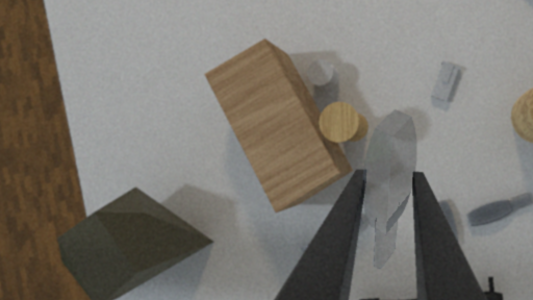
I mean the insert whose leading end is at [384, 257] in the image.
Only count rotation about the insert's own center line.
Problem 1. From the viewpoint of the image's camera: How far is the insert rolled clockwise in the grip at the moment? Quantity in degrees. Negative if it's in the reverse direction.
+31
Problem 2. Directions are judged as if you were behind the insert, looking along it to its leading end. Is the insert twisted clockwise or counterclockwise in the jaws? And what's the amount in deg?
clockwise, 31°
